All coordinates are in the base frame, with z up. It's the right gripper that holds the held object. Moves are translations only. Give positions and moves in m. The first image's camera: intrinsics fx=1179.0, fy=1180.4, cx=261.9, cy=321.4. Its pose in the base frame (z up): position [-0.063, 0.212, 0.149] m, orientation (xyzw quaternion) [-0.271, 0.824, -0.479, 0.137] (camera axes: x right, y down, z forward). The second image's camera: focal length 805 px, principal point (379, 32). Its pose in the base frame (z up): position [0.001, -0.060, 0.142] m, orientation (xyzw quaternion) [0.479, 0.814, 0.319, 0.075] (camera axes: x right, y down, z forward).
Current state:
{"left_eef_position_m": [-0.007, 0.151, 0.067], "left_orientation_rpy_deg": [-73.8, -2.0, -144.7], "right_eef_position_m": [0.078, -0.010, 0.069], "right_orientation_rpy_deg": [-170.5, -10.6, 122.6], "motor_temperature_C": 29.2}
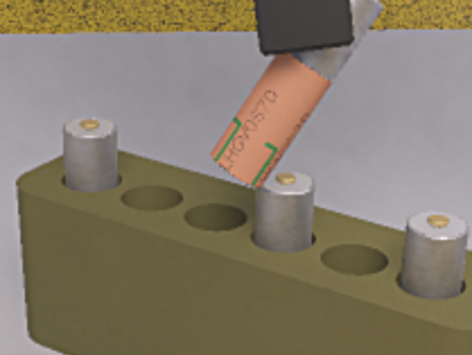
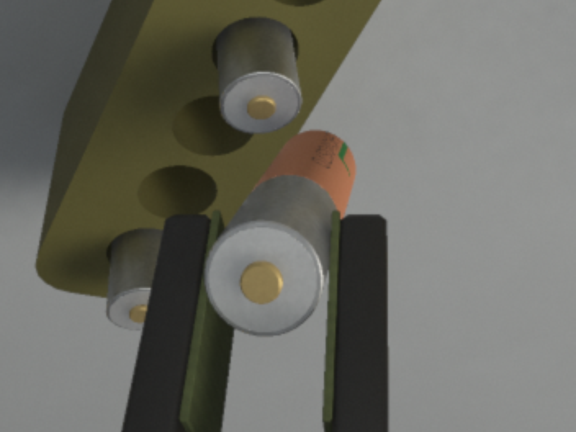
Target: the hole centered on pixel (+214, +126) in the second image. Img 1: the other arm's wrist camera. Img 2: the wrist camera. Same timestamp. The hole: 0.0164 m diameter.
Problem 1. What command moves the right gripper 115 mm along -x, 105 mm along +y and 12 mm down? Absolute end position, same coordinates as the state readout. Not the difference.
[-0.037, 0.095, 0.057]
